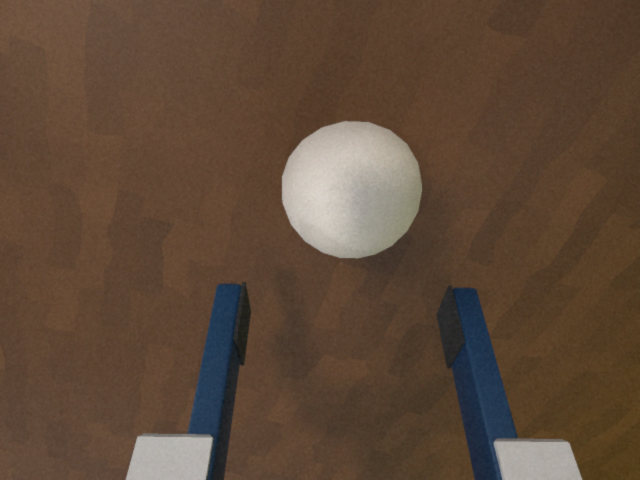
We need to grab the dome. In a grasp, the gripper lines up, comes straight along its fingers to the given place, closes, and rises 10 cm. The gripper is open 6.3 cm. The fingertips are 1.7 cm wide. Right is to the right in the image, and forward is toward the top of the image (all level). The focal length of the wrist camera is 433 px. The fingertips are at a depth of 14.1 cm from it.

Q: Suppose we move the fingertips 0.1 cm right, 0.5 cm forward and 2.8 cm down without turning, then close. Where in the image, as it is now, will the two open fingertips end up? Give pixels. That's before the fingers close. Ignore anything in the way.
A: (261, 237) and (430, 240)

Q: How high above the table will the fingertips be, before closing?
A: 3.2 cm

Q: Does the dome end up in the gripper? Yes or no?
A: No
